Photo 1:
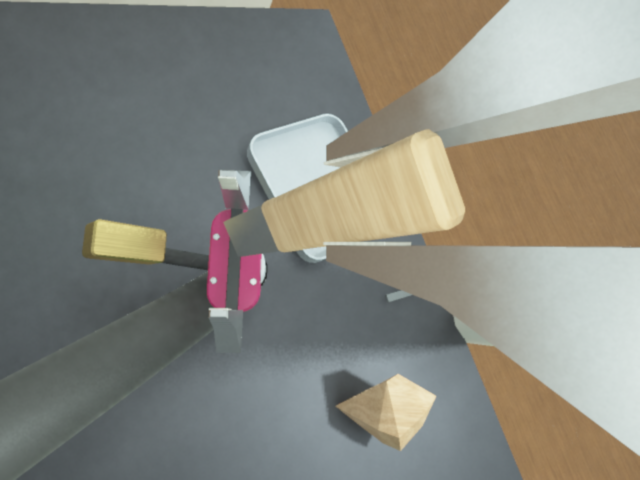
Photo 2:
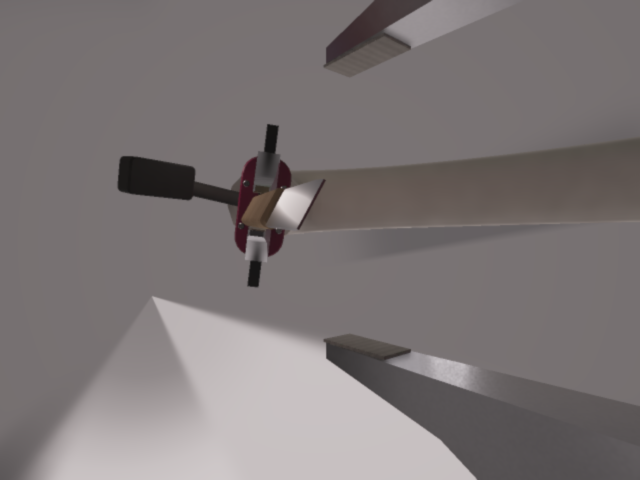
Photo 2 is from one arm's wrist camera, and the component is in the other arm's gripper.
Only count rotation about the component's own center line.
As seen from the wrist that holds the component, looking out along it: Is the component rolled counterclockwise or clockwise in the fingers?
counterclockwise

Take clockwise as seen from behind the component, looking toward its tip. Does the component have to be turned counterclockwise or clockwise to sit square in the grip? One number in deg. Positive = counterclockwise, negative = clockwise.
-22.4

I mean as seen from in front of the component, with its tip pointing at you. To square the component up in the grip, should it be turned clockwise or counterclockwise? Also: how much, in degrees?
counterclockwise, 22.4 degrees

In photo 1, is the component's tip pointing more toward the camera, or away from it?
away

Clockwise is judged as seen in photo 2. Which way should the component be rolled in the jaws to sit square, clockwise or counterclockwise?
counterclockwise
